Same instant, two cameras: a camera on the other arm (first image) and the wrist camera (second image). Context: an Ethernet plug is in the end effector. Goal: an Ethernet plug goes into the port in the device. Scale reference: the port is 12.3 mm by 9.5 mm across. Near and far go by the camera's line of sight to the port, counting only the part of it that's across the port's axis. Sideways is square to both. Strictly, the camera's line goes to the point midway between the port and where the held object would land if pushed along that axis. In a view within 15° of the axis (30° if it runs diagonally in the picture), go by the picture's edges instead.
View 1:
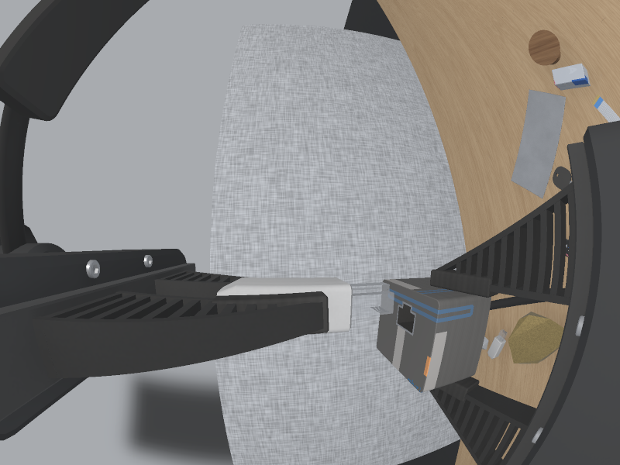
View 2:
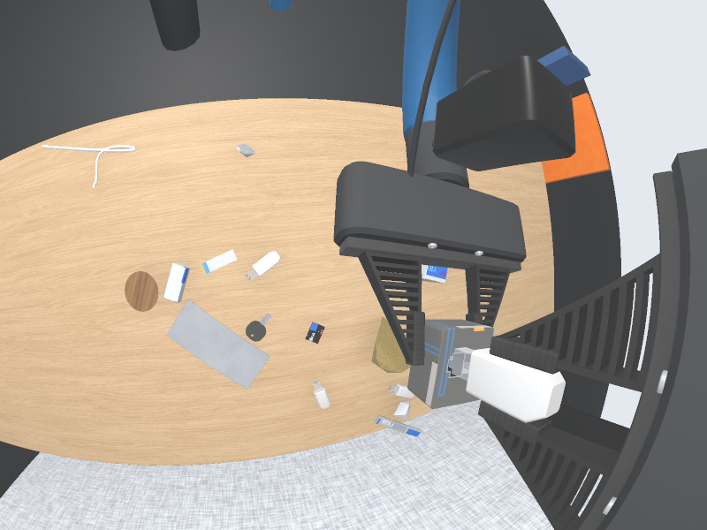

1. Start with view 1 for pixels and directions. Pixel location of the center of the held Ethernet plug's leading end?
(386, 299)
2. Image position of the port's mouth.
(405, 319)
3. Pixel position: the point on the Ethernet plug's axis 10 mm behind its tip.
(358, 301)
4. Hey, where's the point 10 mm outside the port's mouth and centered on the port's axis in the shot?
(382, 321)
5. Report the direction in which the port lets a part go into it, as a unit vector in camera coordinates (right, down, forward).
[0.99, 0.04, 0.15]
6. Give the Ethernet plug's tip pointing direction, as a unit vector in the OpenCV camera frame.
[0.99, 0.02, 0.16]
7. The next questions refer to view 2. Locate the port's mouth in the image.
(457, 365)
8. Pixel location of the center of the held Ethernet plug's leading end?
(458, 360)
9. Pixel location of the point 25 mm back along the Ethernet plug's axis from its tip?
(497, 376)
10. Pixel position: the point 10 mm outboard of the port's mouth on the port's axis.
(469, 370)
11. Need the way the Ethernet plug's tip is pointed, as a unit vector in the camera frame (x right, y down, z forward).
[-0.30, 0.01, 0.95]
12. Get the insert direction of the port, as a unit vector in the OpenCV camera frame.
[-0.28, 0.00, 0.96]
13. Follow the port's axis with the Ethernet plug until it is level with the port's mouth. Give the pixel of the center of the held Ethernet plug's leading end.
(442, 352)
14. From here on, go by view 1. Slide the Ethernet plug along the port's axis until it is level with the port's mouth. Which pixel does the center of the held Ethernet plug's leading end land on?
(418, 296)
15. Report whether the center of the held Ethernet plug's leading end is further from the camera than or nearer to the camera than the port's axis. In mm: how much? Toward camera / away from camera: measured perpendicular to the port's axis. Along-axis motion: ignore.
10.5 mm nearer
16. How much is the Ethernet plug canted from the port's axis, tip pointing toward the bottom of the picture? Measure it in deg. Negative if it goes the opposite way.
-1
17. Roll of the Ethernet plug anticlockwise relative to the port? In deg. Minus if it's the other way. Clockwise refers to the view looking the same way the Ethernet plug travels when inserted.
2
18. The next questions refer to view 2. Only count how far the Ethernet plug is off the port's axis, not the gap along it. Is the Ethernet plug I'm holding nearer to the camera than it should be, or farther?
It's nearer than it should be.
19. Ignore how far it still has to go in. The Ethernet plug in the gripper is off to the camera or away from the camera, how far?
To the camera, 12.9 mm.
